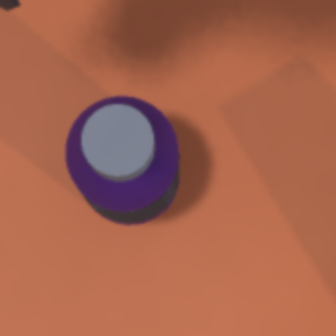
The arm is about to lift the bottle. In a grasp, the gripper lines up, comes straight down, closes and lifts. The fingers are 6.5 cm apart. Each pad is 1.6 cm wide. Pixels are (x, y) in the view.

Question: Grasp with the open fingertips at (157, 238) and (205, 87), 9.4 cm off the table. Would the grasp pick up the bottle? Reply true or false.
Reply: false
